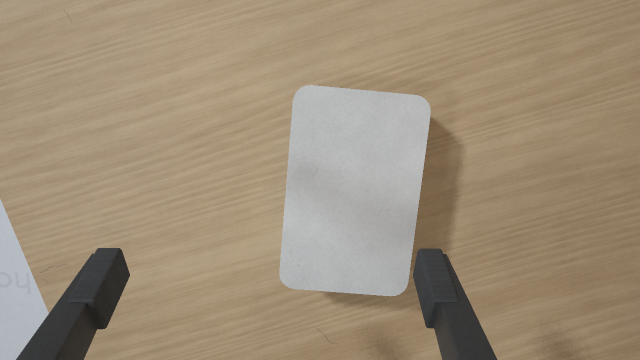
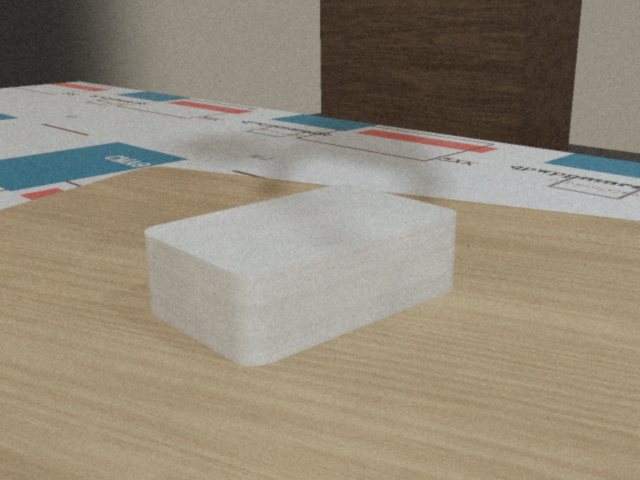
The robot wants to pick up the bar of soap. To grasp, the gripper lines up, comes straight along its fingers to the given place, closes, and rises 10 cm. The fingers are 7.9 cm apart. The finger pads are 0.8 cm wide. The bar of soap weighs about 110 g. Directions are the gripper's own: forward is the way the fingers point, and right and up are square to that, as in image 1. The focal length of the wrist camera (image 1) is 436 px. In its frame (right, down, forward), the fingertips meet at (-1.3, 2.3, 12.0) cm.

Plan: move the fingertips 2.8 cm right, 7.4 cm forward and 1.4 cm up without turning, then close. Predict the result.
The fingers miss it, and close on air.

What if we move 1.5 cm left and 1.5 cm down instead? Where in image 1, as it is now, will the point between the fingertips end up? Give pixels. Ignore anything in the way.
(224, 297)

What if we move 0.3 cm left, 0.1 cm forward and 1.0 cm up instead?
(259, 234)

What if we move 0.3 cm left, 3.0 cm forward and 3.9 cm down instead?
(273, 277)

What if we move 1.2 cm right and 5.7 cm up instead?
(317, 59)

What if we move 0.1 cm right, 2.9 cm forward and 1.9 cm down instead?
(283, 240)

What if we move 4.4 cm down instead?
(277, 355)

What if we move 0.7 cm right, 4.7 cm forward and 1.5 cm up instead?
(300, 133)

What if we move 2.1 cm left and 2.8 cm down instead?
(207, 326)
